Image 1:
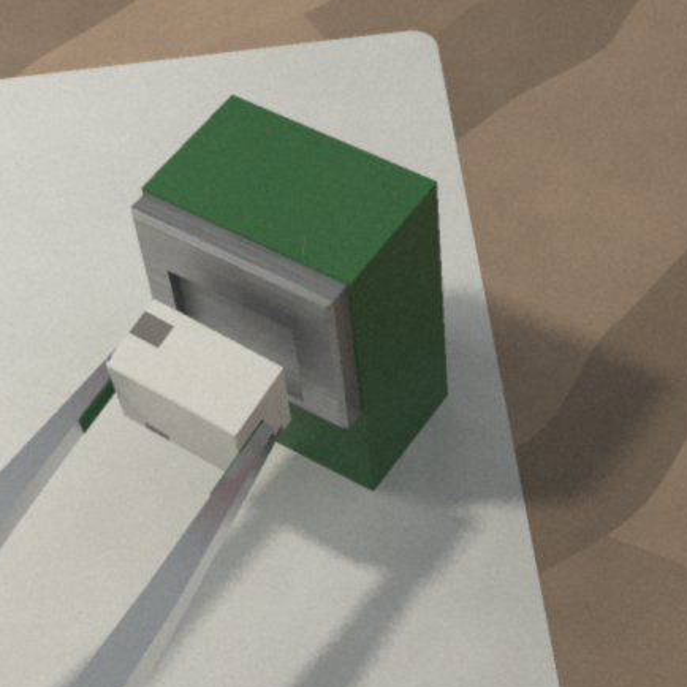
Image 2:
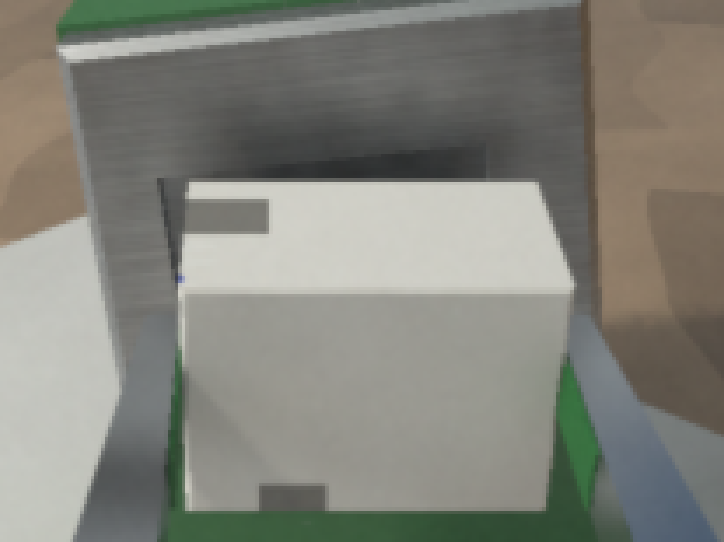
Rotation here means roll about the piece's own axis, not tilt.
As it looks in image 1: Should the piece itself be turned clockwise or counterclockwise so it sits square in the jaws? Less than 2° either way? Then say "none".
none
